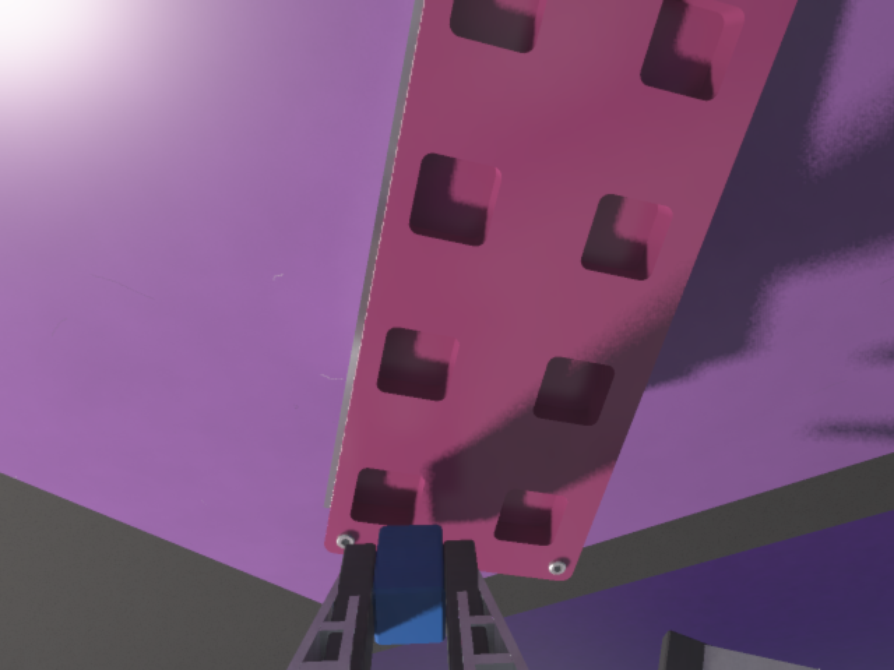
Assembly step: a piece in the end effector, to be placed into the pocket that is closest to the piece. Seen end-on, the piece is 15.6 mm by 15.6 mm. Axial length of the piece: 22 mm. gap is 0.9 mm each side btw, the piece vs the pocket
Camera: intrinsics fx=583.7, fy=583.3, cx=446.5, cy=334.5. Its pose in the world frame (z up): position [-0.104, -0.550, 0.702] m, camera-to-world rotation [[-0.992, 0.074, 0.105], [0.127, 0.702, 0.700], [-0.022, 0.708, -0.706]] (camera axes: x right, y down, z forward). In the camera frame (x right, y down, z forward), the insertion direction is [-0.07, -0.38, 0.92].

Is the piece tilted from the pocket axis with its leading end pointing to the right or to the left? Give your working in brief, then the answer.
Leading end at (411, 548)
20 mm back along its center line: (409, 611)
If it were straight, that would be at (412, 614)
The difference has a component of 3.3 px to the left
At about 4.57 px/mm, that's 3.3 / 4.57 = 0.7 mm
Its back end leans asin(0.7 / 20) = 2° that way, so its leading end points to the right
Answer: Right
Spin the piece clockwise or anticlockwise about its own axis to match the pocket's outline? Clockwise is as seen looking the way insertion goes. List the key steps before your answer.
Across its leading end, its midline runs from (383, 549) to (439, 548)
Matched to the pocket, that would run from (384, 544) to (438, 553)
So it's rolled about 13° anticlockwise
Answer: Clockwise
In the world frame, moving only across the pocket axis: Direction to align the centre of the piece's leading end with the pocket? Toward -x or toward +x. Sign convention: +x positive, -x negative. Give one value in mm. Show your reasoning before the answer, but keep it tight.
Move to the right ≈ -6.4 mm, along [-0.98, 0.19, -0.07]
Move further from the camera ≈ -7.7 mm, along [0.15, 0.91, 0.39]
x: -6.4 × -0.98 + -7.7 × 0.15 = 5.1 mm
Answer: 5.1
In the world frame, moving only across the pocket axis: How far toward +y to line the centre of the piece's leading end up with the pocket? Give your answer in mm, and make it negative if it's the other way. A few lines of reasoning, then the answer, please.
Move to the right ≈ -6.4 mm, along [-0.98, 0.19, -0.07]
Move further from the camera ≈ -7.7 mm, along [0.15, 0.91, 0.39]
y: -6.4 × 0.19 + -7.7 × 0.91 = -8.2 mm
Answer: -8.2
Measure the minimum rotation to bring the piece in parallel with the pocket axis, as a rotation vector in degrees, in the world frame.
[-3, -1, -1]
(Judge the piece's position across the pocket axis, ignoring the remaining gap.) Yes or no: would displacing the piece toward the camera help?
Yes
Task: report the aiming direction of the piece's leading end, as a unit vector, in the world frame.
[0.11, 0.42, -0.90]
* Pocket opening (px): (387, 498)
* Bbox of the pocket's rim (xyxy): [348, 466, 426, 529]
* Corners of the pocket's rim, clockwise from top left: (359, 466), (426, 476), (413, 529), (348, 520)
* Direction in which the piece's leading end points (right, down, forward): [-0.04, -0.34, 0.94]
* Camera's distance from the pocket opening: 15.9 cm
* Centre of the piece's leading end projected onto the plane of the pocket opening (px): (411, 522)
